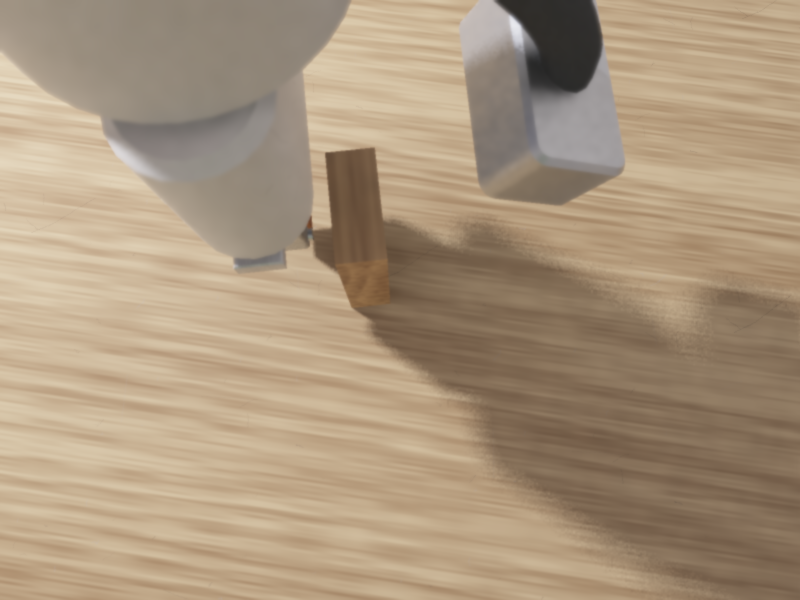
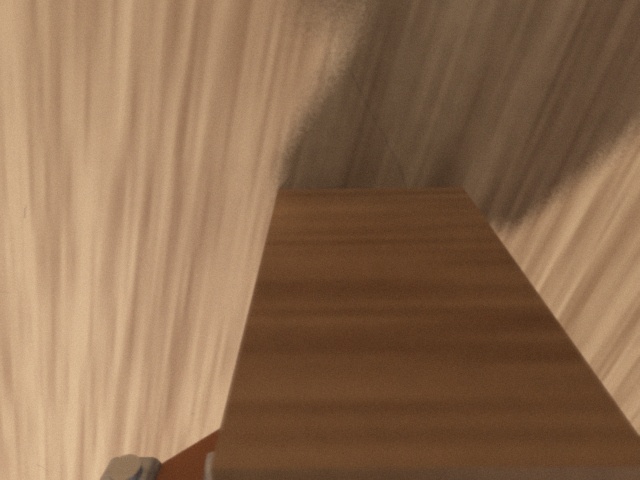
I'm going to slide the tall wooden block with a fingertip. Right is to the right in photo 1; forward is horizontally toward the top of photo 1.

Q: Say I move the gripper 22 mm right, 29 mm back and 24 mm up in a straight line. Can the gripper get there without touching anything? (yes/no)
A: no
